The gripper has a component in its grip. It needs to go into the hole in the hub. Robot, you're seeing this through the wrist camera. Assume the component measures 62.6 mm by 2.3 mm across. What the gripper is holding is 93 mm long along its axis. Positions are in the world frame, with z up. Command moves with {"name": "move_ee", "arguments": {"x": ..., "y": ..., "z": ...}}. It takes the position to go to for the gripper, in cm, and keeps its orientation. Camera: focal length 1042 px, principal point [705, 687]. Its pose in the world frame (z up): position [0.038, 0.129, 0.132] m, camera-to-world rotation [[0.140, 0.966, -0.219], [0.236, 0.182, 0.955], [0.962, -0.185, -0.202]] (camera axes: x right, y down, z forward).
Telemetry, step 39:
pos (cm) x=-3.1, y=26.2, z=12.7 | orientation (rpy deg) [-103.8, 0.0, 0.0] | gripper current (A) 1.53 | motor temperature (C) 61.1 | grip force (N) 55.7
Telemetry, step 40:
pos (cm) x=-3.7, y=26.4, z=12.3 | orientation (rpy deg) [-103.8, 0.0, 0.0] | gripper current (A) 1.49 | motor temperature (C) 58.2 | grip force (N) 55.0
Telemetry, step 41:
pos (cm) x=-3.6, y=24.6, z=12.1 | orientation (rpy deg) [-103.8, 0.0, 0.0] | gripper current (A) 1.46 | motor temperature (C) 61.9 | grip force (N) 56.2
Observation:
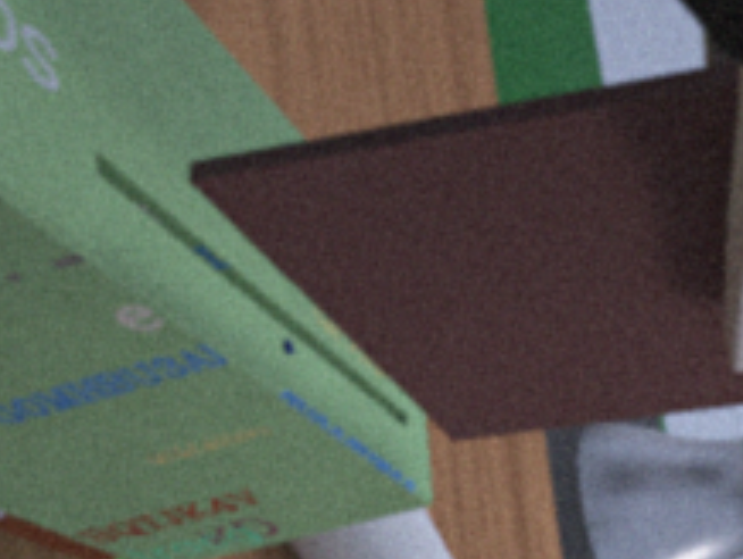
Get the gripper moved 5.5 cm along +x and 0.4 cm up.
{"name": "move_ee", "arguments": {"x": 1.9, "y": 24.6, "z": 12.5}}
